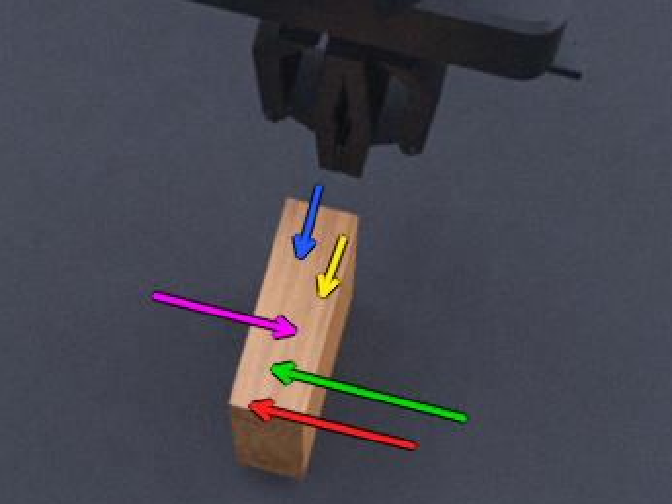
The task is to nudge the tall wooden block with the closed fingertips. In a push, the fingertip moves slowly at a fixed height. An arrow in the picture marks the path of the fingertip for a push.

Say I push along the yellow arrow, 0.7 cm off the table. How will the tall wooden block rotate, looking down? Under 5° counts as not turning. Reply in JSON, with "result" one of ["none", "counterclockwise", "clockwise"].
{"result": "none"}
